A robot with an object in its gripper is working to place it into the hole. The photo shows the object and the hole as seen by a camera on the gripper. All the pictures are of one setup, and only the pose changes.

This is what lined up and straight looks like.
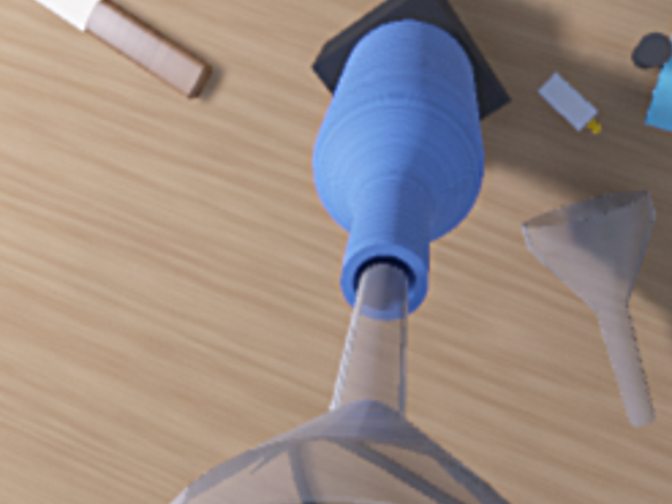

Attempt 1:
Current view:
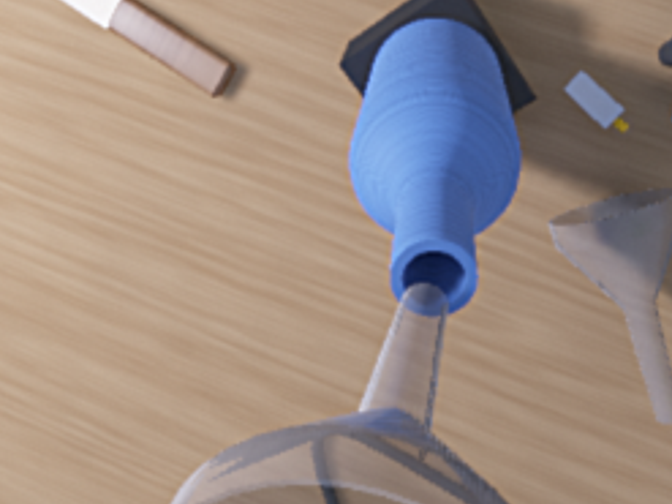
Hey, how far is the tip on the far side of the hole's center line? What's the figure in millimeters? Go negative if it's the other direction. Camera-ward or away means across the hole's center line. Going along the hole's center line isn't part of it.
+5.8
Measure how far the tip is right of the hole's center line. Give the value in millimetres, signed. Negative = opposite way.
-2.0
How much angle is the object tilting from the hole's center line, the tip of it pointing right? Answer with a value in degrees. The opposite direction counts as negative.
+6
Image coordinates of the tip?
(424, 305)
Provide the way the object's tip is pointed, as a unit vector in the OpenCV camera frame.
[0.10, -0.30, 0.95]
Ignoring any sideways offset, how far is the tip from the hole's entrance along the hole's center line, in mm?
1.9 mm

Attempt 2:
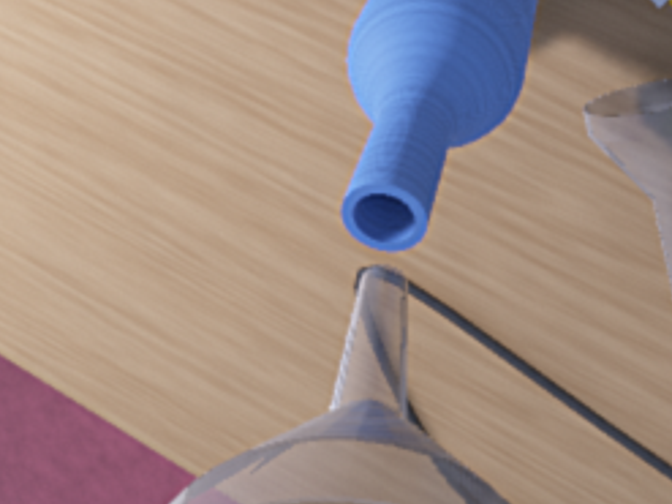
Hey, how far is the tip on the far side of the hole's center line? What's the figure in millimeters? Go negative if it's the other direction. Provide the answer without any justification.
+11.1
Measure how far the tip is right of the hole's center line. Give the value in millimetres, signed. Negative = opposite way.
+4.8
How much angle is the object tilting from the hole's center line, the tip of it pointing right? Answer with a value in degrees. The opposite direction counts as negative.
-5
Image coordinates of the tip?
(384, 285)
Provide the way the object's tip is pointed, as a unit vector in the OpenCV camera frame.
[0.00, -0.36, 0.93]
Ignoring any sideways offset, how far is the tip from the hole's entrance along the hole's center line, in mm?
9.4 mm

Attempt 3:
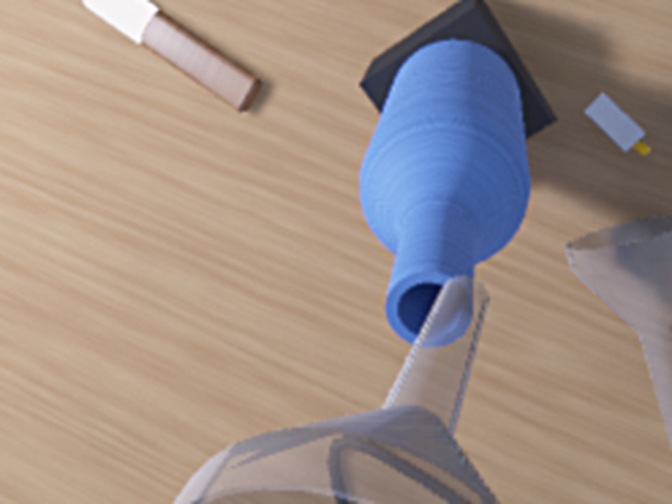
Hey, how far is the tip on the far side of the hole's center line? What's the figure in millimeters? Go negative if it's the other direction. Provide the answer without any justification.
-5.0
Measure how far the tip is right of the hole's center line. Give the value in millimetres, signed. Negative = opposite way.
+8.1
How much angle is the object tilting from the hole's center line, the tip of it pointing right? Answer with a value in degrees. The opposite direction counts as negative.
+9
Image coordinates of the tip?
(465, 297)
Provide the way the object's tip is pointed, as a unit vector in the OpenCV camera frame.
[0.21, -0.33, 0.92]
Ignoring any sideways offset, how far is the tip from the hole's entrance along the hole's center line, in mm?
1.0 mm
